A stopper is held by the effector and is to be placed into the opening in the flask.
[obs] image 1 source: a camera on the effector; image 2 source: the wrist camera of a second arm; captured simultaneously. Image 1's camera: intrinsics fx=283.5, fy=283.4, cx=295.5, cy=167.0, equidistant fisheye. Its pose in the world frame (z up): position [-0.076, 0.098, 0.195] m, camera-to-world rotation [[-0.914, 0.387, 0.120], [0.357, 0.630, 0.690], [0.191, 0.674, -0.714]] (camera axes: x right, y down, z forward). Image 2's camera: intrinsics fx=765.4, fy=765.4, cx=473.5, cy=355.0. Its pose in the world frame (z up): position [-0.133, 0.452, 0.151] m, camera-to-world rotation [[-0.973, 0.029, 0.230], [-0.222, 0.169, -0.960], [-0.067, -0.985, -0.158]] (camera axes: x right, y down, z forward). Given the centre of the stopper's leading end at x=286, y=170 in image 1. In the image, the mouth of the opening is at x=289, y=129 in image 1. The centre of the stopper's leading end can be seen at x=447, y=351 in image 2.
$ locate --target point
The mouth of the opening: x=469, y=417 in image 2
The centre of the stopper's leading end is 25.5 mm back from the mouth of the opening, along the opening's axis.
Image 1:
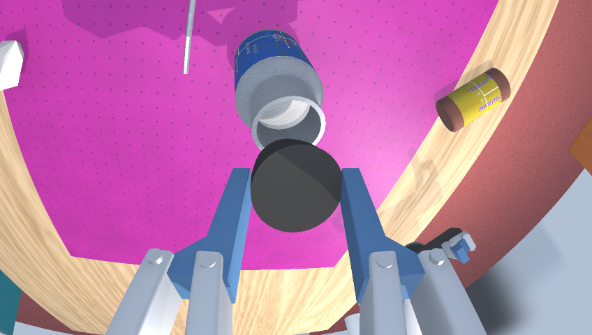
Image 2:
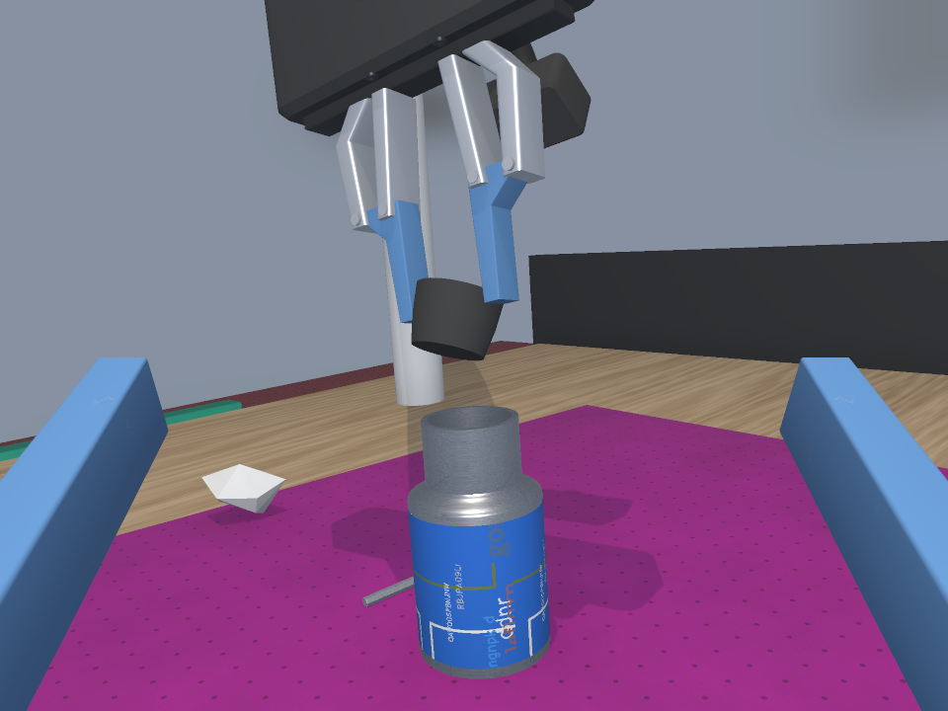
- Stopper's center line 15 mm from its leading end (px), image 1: x=293, y=183
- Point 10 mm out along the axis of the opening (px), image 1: x=293, y=141
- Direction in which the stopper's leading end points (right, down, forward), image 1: [-0.22, -0.31, 0.92]
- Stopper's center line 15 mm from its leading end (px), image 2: x=456, y=312
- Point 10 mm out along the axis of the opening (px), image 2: x=467, y=391
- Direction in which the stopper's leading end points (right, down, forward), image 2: [-0.21, 0.97, -0.16]
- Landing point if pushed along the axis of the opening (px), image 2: x=452, y=417
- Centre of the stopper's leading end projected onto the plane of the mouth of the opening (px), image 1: x=277, y=135

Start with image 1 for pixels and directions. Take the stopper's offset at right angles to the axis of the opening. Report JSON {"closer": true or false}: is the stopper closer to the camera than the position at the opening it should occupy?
{"closer": false}

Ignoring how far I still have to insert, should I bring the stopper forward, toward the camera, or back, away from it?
I should bring it forward.

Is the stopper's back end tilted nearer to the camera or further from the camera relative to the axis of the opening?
Nearer

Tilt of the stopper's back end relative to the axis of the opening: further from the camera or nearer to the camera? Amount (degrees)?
23° nearer

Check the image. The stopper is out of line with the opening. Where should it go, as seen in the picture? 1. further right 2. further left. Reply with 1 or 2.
1

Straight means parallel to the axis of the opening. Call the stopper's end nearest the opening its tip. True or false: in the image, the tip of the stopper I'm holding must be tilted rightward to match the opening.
True
